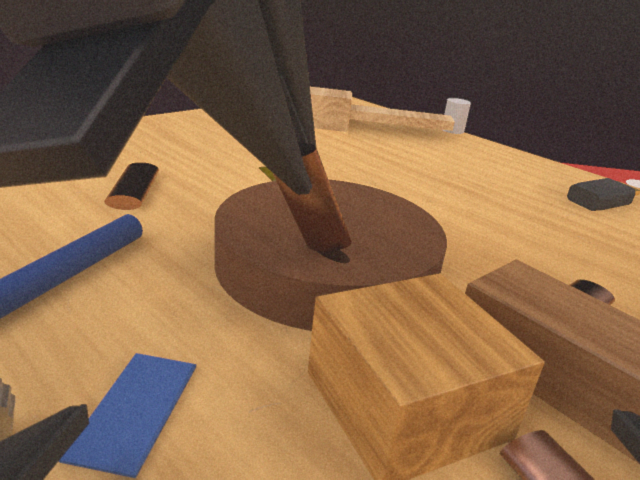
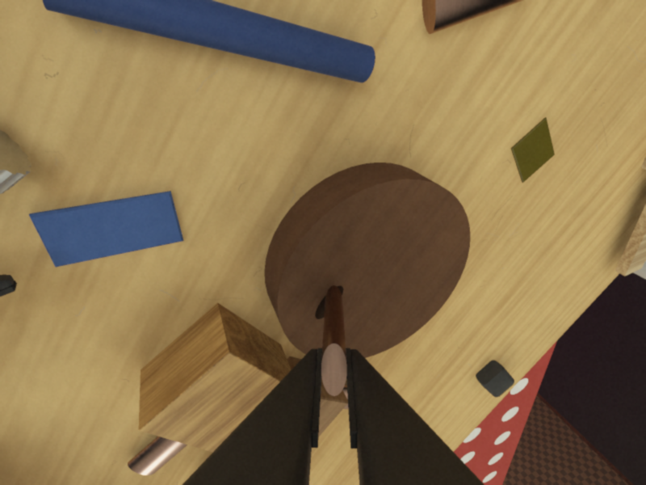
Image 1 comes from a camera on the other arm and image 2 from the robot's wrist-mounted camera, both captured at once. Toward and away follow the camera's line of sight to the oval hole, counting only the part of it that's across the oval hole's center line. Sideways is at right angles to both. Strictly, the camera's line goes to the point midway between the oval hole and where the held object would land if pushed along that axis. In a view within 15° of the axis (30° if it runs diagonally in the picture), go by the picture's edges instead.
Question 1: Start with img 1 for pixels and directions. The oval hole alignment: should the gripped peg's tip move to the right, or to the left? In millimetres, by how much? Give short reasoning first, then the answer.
Tip at (329, 243), oval hole at (330, 252)
Gap along the axis ≈ 2.7 mm
Pushed straight in, it lands at (328, 250)
Its miss has a component of 2.5 px to the left
Scale that way ≈ 3.08 px/mm
Offset = 2.5 / 3.08 = 0.8 mm
So: Right, 0.8 mm

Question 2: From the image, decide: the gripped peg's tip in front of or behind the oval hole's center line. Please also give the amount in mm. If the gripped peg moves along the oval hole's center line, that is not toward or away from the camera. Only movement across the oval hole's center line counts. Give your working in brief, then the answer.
Img 1: tip at (329, 243), oval hole at (330, 252)
Img 2: tip at (333, 305), oval hole at (329, 302)
Let g be the gap along the axis, d the offset away from img 1's camera, and s the offset to the right in img 1
s ≈ -0.8 mm
In img 1 it looks 2.7 mm out along the axis: 0.87 g + 0.49 d = 2.7
In img 2 it looks 1.0 mm across the axis (right is positive): 0.95 d - 0.32 s = 1.0
Solving: g = 2.7 mm, d = 0.8 mm
So: Behind, 0.8 mm

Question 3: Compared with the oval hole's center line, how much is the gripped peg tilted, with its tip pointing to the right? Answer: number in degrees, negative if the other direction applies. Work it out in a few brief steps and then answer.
Tip at (329, 243)
20 mm back along its center line: (310, 200)
If it were straight, that would be at (335, 186)
The difference has a component of 22.6 px to the left
At about 3.32 px/mm, that's 22.6 / 3.32 = 6.8 mm
Its back end leans asin(6.8 / 20) = 20° that way, so its tip points to the right
So: 20

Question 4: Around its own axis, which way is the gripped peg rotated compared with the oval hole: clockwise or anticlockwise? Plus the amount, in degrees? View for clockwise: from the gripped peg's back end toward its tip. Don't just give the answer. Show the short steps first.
Across its tip, its midline runs from (307, 244) to (351, 242)
Matched to the oval hole, that would run from (313, 234) to (345, 252)
So it's rolled about 34° anticlockwise
So: Anticlockwise, 34°

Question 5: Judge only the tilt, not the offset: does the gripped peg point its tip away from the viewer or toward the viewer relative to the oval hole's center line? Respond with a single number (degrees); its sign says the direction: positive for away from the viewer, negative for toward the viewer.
23
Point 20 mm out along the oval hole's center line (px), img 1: (337, 195)
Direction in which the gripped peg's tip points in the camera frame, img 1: [0.28, 0.63, 0.72]
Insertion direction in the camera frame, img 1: [-0.10, 0.88, 0.47]
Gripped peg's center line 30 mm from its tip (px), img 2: (334, 350)
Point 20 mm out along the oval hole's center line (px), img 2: (353, 341)
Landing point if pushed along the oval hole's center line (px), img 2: (330, 300)
